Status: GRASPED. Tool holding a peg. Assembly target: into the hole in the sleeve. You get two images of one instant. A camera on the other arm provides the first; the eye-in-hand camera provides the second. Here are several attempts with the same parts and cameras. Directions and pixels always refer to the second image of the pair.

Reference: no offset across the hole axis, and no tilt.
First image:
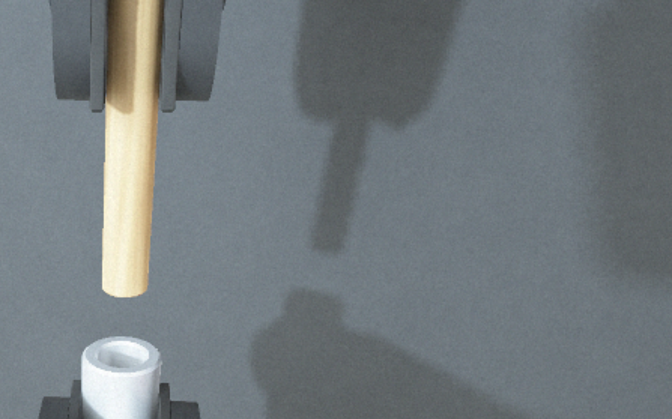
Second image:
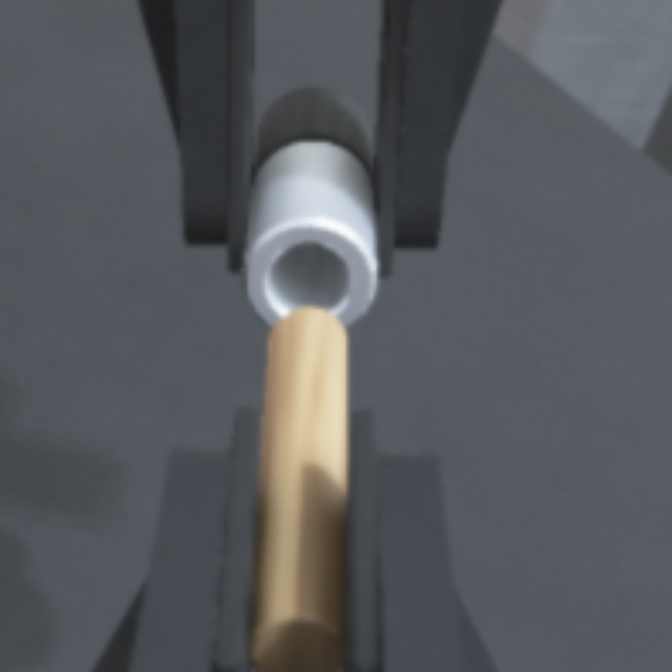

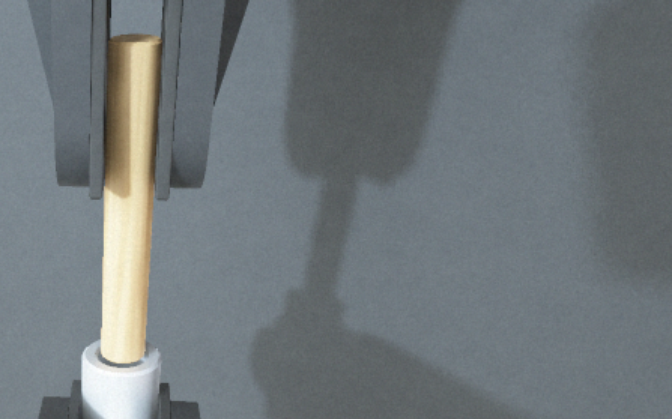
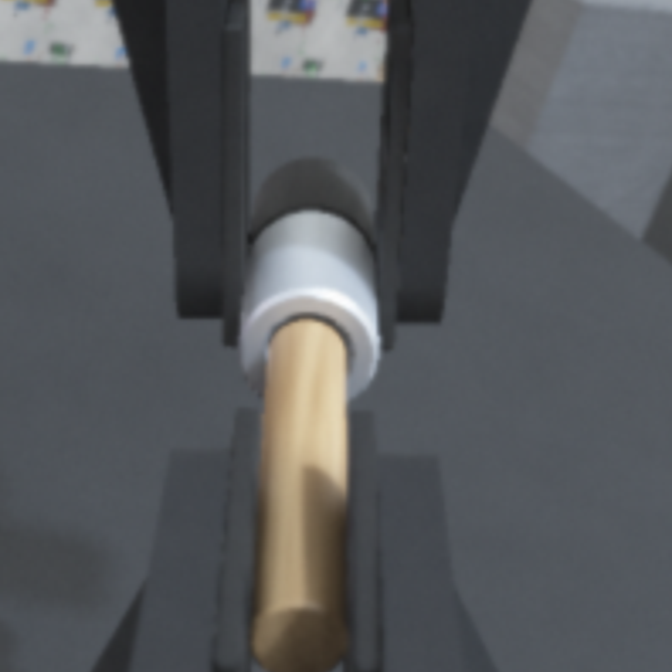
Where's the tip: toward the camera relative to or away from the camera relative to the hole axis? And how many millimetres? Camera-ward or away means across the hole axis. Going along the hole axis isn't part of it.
toward, 0.2 mm
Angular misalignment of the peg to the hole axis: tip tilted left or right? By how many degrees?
0°
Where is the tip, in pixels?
(306, 353)
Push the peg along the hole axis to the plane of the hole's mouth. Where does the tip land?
(306, 353)
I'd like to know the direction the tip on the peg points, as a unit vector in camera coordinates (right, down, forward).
[0.07, -0.55, 0.83]
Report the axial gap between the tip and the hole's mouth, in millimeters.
0.2 mm

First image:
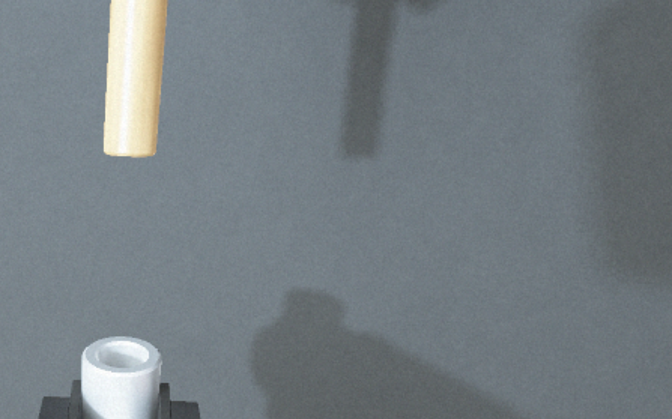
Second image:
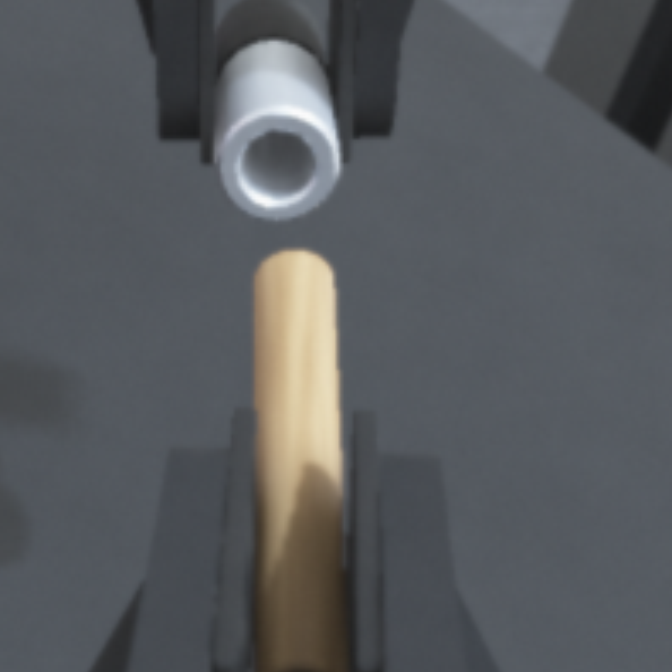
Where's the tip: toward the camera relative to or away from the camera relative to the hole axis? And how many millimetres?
toward, 3.7 mm
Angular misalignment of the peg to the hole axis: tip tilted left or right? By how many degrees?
right, 3°
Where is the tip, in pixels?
(293, 279)
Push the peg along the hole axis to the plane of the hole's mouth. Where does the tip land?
(279, 128)
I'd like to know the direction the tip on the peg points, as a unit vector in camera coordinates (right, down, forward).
[0.03, -0.76, 0.65]
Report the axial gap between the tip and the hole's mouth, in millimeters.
28.1 mm

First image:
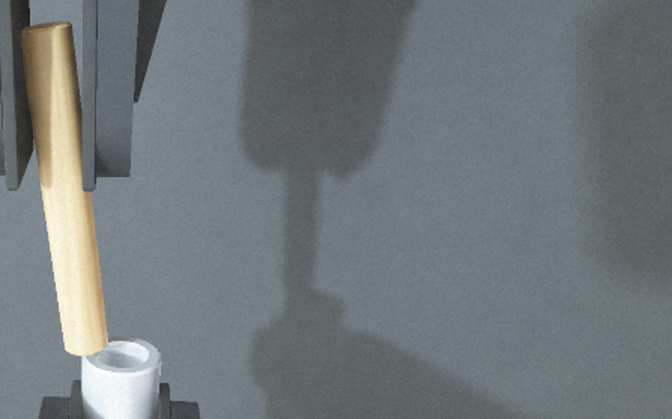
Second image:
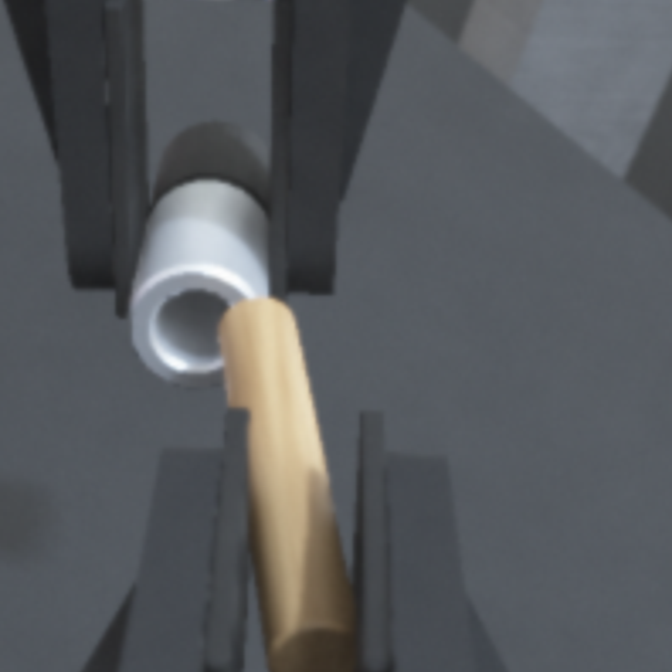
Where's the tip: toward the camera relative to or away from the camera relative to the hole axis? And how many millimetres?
toward, 1.6 mm
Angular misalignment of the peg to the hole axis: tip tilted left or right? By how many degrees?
left, 8°
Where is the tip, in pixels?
(256, 329)
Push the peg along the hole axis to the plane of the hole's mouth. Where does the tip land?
(257, 319)
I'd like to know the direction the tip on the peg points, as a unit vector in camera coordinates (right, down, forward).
[-0.06, -0.62, 0.78]
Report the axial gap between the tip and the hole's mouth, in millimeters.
1.7 mm
